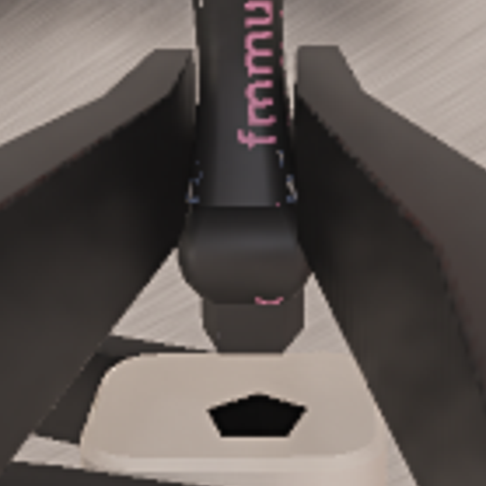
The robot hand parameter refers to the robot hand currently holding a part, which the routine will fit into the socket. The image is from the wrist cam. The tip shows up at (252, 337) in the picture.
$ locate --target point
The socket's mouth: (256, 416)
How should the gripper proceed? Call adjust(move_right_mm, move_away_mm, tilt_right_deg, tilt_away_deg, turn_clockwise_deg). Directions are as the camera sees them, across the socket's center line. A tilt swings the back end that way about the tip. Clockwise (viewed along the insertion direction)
adjust(0.0, 0.0, 0, 0, 0)
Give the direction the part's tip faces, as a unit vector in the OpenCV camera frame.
[0.02, 0.99, 0.14]
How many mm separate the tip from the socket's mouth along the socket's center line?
10.8 mm
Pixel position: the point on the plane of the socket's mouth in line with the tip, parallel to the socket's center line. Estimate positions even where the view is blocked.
(256, 416)
